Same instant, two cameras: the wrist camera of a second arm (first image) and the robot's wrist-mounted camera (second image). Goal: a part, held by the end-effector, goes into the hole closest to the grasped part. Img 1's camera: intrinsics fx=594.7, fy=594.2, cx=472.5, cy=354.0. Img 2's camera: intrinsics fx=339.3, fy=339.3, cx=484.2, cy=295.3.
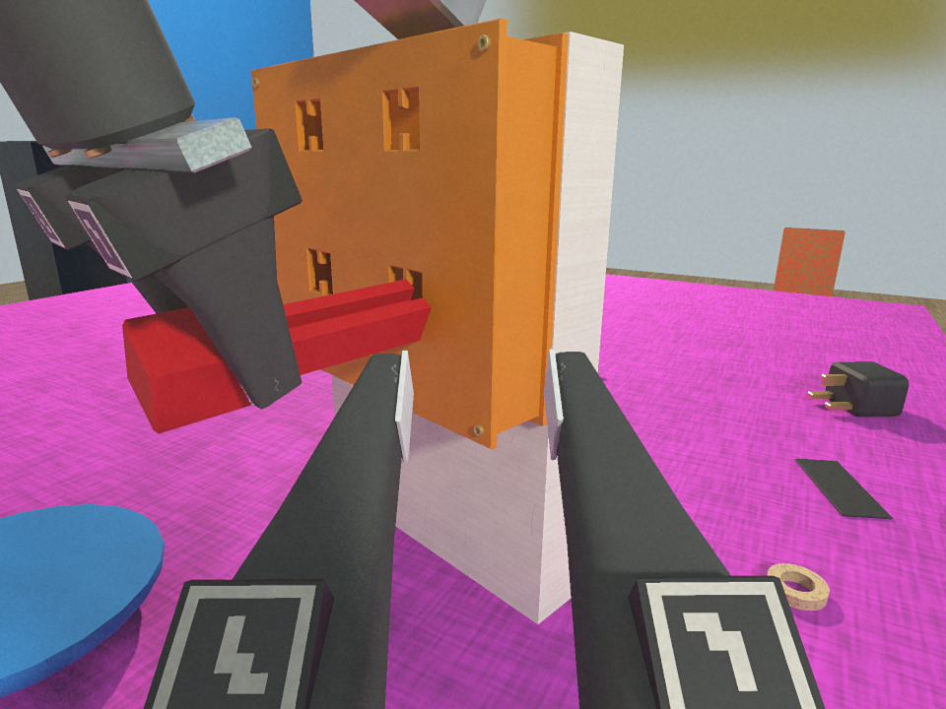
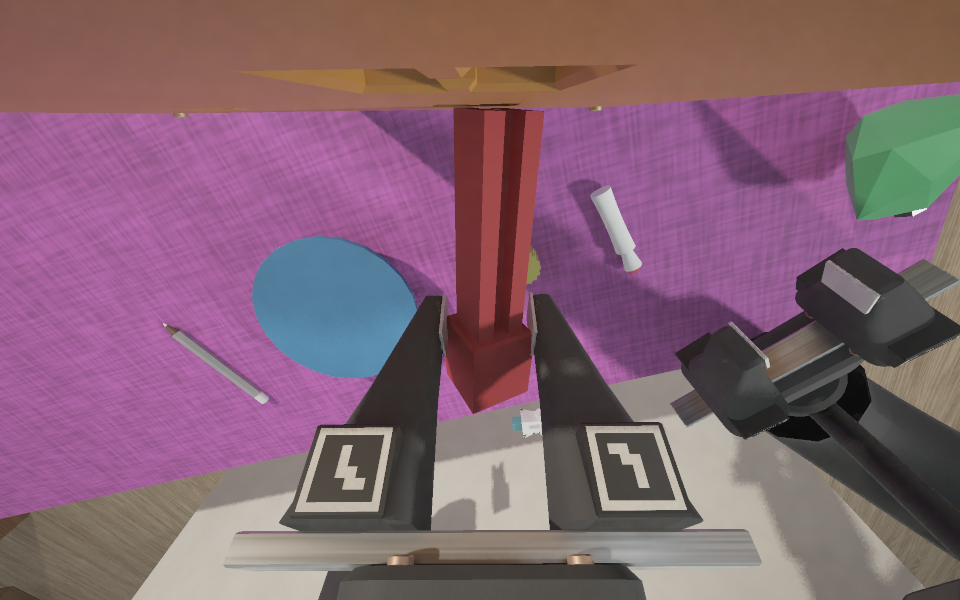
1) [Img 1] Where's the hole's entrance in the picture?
(405, 294)

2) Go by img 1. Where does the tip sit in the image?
(413, 309)

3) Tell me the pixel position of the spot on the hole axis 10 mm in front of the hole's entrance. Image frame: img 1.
(382, 299)

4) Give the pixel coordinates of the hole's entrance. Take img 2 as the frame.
(474, 105)

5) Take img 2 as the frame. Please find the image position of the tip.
(497, 109)

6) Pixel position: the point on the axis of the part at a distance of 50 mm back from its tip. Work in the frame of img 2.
(489, 291)

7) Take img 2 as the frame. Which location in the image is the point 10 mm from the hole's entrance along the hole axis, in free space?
(476, 153)

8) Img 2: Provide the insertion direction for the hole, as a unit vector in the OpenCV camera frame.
[-0.01, -0.88, -0.47]

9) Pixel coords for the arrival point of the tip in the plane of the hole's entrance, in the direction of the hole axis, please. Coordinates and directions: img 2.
(497, 105)

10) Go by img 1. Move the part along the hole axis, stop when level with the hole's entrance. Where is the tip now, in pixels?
(414, 309)

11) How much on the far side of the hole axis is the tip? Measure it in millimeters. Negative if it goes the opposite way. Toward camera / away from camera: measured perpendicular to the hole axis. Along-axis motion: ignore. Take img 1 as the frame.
-3.7

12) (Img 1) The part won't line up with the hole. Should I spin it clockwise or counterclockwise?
Spin it 29.2° counterclockwise.

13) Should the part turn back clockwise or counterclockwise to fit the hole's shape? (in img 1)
counterclockwise

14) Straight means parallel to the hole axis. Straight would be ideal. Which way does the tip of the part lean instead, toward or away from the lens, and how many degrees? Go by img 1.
Toward the lens, 3.1°

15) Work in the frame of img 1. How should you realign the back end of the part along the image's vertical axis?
Tilt it up

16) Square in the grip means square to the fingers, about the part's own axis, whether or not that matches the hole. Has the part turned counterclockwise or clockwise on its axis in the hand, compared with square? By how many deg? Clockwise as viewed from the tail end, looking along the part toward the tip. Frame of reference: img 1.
clockwise, 29.2°

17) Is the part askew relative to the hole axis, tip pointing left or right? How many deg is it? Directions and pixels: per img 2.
right, 2.5°

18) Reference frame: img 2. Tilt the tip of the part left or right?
Left

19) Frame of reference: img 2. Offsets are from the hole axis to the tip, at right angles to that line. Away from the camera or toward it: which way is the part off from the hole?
away

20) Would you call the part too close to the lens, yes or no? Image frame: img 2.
No

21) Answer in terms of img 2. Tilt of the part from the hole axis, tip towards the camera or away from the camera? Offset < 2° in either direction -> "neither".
towards

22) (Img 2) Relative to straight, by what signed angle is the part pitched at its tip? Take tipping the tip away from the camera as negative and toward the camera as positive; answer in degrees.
+2.7°
